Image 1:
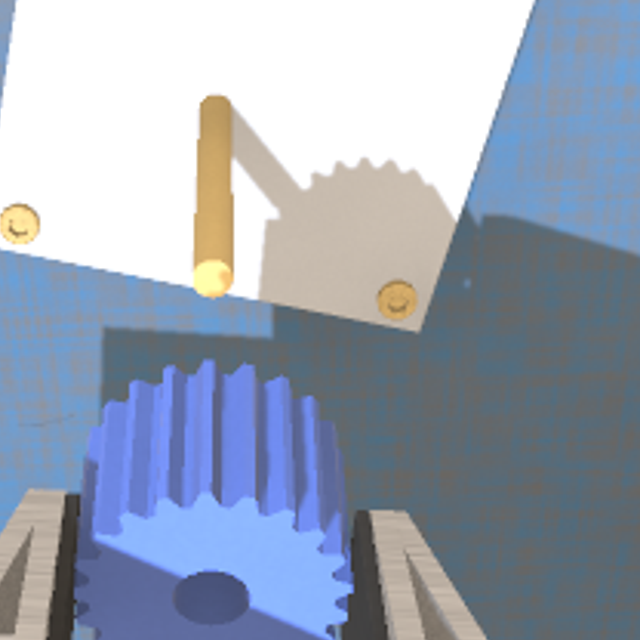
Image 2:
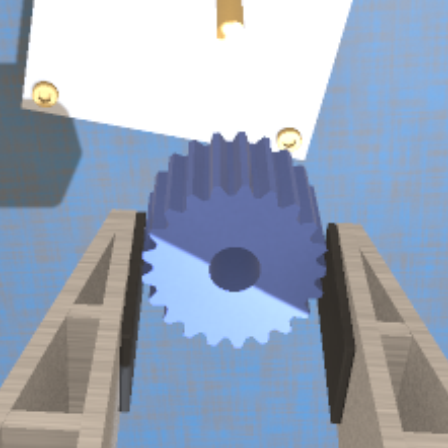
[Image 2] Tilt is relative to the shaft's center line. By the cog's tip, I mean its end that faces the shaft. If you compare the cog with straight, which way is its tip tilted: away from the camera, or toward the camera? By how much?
Away from the camera, 6 degrees
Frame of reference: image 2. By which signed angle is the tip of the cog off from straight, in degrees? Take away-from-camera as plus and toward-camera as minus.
+6°
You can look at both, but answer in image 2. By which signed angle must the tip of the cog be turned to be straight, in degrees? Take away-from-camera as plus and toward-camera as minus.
-6°
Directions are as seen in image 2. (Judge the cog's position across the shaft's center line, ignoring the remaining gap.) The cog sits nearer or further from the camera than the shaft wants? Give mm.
Further, 6.5 mm.
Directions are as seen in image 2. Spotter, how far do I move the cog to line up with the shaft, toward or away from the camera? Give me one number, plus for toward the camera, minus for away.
+6.5 mm
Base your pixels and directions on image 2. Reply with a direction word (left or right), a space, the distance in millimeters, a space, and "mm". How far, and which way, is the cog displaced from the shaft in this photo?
left 0.7 mm
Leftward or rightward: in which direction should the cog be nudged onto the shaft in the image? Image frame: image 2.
Rightward
